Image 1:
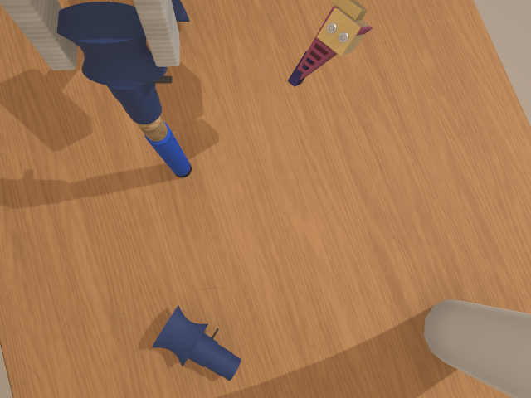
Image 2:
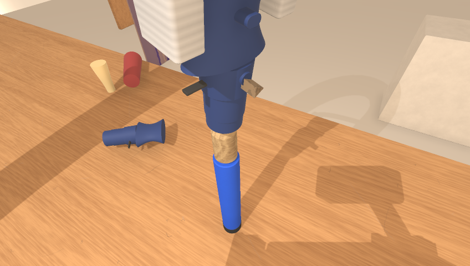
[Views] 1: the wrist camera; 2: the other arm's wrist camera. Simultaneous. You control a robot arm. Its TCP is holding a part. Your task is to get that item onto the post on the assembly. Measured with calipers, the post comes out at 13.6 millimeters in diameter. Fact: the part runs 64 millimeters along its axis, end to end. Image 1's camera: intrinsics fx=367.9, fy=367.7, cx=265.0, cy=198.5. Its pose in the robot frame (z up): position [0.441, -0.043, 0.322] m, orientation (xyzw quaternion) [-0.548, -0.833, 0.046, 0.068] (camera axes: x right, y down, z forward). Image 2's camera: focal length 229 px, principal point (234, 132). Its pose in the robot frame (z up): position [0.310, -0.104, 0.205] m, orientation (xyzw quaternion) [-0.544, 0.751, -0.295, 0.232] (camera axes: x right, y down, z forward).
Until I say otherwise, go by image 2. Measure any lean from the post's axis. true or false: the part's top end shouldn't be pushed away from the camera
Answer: false
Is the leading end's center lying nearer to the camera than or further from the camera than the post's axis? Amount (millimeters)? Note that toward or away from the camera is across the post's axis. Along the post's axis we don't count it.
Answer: nearer, 1.8 mm
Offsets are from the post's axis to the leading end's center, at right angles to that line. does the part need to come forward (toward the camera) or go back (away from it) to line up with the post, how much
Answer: back, 1.8 mm
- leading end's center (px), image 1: (145, 109)
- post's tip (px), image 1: (147, 117)
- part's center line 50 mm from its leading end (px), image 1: (114, 47)
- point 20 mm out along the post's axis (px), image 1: (137, 103)
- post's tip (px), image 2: (223, 127)
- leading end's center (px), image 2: (224, 119)
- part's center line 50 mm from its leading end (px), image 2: (226, 14)
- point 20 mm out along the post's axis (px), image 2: (220, 95)
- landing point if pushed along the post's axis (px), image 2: (225, 129)
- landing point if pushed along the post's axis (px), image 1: (148, 114)
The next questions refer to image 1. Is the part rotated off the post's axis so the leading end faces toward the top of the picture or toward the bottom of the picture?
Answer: down
